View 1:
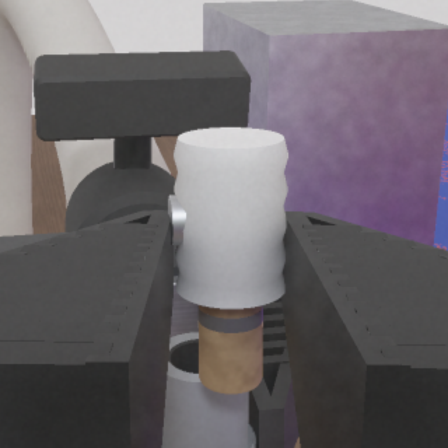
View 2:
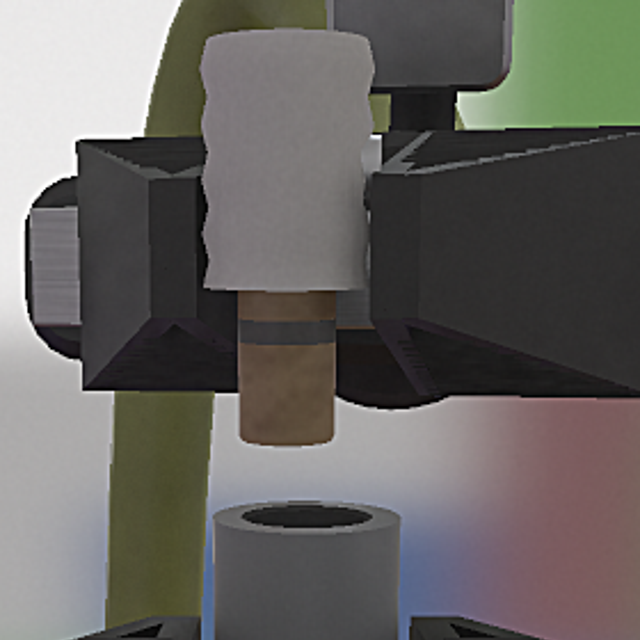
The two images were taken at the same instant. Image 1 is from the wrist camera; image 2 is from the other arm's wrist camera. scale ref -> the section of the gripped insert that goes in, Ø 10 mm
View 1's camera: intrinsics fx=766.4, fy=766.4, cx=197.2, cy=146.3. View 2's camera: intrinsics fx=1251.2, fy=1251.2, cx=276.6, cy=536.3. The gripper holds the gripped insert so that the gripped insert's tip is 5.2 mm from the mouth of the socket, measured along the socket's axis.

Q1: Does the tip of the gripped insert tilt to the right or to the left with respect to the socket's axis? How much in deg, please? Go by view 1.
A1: 1 degree right
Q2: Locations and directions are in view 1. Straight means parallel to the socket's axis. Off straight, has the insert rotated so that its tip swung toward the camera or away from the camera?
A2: Toward the camera
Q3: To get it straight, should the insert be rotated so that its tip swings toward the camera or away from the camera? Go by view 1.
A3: Away from the camera
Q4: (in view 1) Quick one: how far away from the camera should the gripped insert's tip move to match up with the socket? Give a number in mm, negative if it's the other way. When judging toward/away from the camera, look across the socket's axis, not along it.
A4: 15.7
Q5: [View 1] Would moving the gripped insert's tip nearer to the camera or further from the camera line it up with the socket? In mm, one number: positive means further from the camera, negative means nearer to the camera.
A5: 15.7
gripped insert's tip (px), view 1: (230, 378)
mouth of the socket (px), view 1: (201, 355)
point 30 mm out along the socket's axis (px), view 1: (201, 196)
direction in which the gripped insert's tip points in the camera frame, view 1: [0.01, 0.98, 0.21]
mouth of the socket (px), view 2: (306, 516)
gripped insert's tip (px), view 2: (286, 438)
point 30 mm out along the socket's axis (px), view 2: (308, 177)
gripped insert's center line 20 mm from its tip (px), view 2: (287, 240)
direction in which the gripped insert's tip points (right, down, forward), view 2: [0.00, 0.97, 0.24]
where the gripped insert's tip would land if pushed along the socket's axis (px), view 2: (286, 488)
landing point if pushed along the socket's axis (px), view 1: (230, 407)
